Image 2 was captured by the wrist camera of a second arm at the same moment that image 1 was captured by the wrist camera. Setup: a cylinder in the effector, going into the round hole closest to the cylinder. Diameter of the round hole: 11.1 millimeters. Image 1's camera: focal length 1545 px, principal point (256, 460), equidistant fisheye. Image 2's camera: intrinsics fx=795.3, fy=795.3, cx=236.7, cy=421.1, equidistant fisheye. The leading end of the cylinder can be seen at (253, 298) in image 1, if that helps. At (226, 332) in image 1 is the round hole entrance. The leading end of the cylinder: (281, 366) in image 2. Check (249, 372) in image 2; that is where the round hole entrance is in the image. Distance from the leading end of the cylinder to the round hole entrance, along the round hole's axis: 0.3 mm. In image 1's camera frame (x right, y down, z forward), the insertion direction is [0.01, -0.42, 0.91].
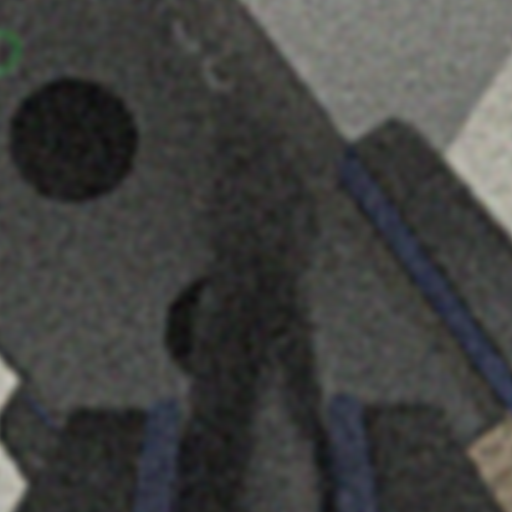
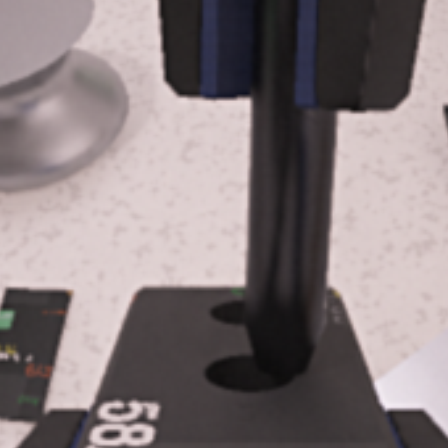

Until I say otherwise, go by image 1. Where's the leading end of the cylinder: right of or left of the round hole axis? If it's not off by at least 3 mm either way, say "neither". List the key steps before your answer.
Tip at (253, 298), round hole at (226, 332)
Gap along the axis ≈ 0.3 mm
Pushed straight in, it lands at (253, 296)
Its miss has a component of 25.2 px right
Scale that way ≈ 11.58 px/mm
Offset = 25.2 / 11.58 = 2.2 mm
Answer: neither

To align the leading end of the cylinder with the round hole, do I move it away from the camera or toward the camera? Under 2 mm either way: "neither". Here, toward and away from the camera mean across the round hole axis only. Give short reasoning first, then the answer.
Image 1: tip at (253, 298), round hole at (226, 332)
Image 2: tip at (281, 366), round hole at (249, 372)
Let g be the gap along the axis, d the offset away from image 1's camera, and s the offset to the right in image 1
s ≈ 2.2 mm
In image 1 it looks -3.1 mm out along the axis: 0.35 g + 0.94 d - 0.02 s = -3.1
In image 2 it looks 0.8 mm out along the axis: 0.91 g - 0.31 d - 0.26 s = 0.8
Solving: g = 0.4 mm, d = -3.4 mm
Answer: away

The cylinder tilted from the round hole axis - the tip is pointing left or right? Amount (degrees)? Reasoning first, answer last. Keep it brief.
Tip at (253, 298)
30 mm back along its center line: (255, 433)
If it were straight, that would be at (247, 442)
The difference has a component of 7.3 px right
At about 14.75 px/mm, that's 7.3 / 14.75 = 0.5 mm
Its tail end leans asin(0.5 / 30) = 1° that way, so its tip points left
Answer: left, 1 degree
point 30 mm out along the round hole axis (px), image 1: (212, 483)
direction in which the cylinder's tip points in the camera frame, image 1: [-0.01, -0.40, 0.91]
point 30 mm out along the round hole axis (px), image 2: (251, 118)
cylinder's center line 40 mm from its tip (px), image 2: (298, 25)
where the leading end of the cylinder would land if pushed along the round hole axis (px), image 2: (281, 368)

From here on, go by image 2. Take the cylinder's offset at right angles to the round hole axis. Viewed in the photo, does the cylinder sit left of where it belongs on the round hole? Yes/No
No

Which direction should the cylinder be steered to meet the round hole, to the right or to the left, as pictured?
It should be steered to the left.
